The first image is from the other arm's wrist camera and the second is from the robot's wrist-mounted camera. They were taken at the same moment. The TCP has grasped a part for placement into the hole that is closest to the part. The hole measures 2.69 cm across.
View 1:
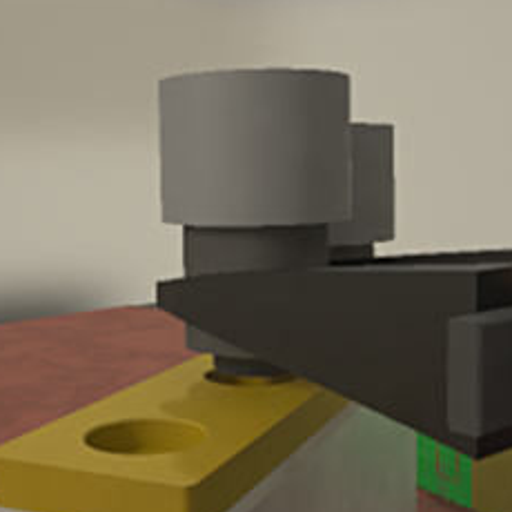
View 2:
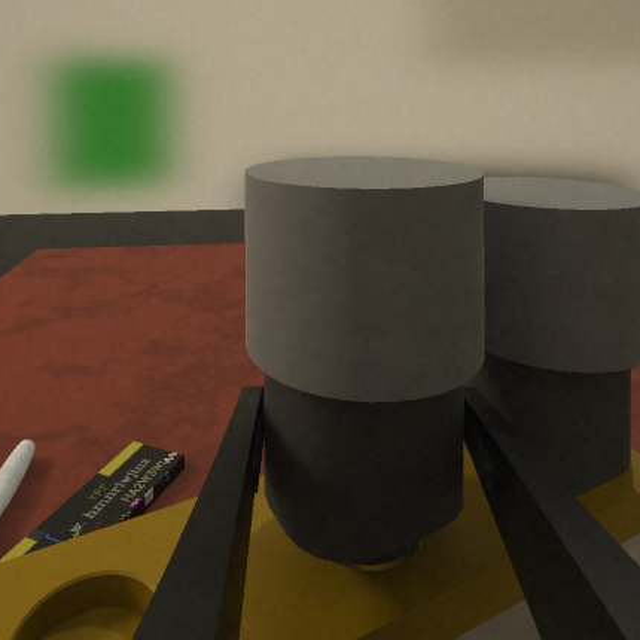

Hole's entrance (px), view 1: (251, 374)
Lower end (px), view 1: (258, 366)
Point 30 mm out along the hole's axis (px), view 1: (249, 269)
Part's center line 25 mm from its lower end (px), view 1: (257, 278)
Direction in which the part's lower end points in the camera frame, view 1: [0.02, 1.00, 0.06]
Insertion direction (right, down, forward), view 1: [0.02, 1.00, 0.06]
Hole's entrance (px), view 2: (363, 520)
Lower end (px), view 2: (363, 519)
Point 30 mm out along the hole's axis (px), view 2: (363, 393)
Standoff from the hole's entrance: 3 mm
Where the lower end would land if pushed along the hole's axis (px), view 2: (363, 533)
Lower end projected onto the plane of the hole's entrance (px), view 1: (259, 377)
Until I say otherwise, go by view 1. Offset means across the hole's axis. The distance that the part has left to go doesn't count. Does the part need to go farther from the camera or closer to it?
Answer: Farther from the camera, by 3 mm.
